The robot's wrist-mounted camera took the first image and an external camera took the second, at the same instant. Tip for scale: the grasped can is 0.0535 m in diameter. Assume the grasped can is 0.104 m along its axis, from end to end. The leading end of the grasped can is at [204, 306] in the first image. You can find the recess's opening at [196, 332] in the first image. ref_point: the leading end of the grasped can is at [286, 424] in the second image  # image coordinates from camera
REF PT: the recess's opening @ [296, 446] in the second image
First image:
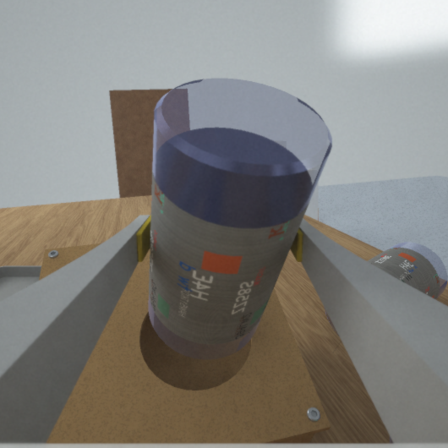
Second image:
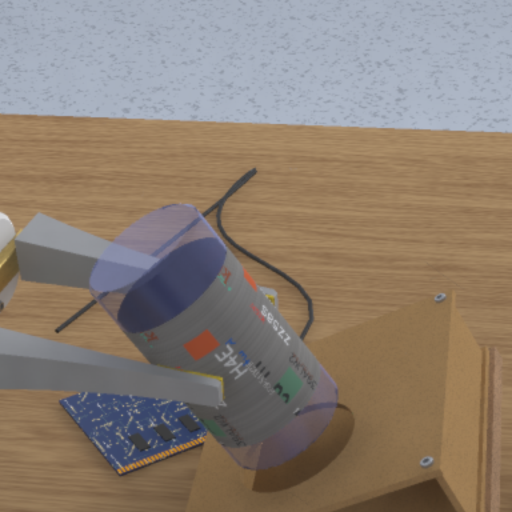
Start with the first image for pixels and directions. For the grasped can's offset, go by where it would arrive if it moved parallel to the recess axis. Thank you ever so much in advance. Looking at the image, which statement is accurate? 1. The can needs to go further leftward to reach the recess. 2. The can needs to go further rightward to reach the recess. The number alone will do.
1
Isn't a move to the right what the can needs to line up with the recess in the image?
No
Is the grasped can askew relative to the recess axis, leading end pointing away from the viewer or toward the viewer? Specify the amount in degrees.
2.9° away
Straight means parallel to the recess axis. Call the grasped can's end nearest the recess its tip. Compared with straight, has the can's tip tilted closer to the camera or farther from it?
Farther from the camera.
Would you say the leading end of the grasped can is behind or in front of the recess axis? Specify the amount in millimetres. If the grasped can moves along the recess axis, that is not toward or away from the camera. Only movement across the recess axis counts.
5.0 mm behind
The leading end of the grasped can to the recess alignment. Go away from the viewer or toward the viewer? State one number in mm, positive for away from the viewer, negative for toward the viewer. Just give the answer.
-5.0
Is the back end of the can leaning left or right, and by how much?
Right, 4.7°
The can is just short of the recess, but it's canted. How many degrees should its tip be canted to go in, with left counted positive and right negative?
-4.7°
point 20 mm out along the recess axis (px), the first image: [197, 308]
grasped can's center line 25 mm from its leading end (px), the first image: [211, 274]
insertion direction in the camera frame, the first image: [-0.06, 0.79, 0.61]
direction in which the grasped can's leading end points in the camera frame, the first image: [-0.14, 0.75, 0.65]
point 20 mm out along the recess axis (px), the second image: [273, 411]
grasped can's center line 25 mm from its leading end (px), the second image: [253, 383]
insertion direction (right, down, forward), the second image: [0.52, 0.77, 0.36]
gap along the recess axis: 14.8 mm
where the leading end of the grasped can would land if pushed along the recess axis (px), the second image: [303, 449]
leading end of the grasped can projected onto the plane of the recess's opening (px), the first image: [203, 323]
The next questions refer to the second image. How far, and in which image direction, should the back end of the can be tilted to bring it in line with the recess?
5.2° to the right
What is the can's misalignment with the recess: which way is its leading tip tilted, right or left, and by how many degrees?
Right, 5.2 degrees
